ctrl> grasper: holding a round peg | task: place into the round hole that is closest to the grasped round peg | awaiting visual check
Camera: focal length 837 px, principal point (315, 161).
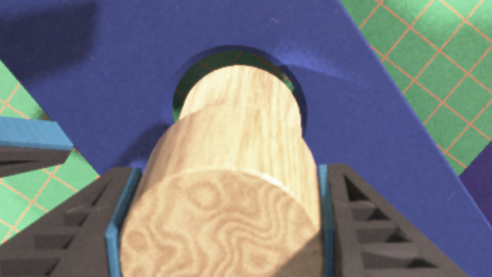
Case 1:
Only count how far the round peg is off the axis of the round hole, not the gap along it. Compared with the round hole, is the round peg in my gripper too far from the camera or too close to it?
It's too close to the camera.
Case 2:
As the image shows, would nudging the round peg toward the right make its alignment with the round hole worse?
Yes
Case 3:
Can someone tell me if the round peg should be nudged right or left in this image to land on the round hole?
It should be nudged left.
